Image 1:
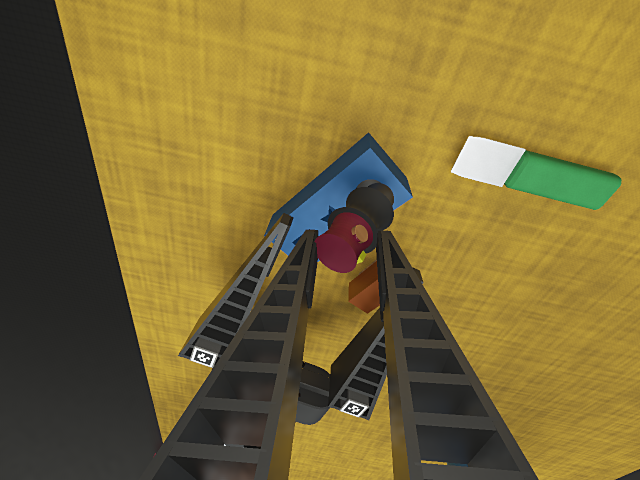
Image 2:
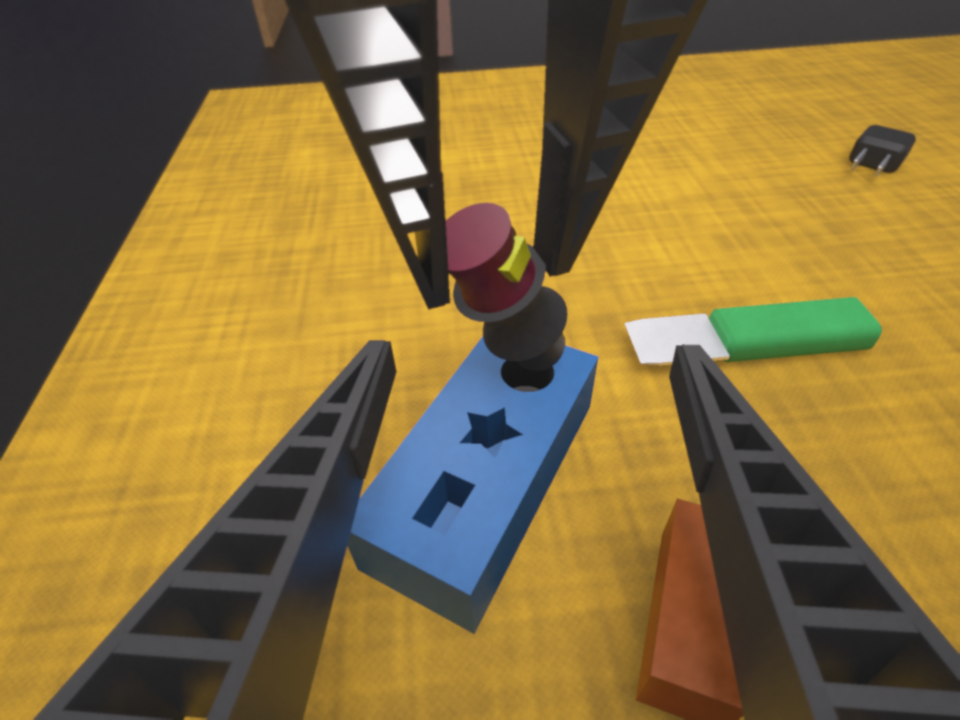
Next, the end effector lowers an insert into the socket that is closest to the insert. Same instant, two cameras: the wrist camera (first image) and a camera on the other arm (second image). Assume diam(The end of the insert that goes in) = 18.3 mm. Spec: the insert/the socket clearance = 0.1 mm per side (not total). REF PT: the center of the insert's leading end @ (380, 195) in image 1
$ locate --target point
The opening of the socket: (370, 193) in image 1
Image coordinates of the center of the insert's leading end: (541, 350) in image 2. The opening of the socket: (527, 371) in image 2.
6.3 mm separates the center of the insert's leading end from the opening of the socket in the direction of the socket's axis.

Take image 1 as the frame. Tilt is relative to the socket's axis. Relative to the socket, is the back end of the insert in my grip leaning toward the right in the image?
No

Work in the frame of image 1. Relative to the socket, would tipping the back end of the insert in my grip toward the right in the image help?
Yes

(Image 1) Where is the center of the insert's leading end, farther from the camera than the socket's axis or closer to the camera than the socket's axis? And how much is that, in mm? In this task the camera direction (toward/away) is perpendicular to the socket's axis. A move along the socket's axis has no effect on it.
1.0 mm closer

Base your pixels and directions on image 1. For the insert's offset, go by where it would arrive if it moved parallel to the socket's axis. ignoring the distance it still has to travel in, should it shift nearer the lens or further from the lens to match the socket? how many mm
further from the lens, 1.0 mm
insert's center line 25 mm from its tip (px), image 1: (363, 216)
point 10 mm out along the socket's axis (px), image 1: (370, 201)
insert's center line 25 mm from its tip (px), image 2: (516, 309)
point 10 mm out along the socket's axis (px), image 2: (528, 351)
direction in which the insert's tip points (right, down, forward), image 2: [0.40, 0.49, 0.77]
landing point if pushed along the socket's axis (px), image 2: (540, 363)
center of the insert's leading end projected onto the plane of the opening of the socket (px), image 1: (380, 190)
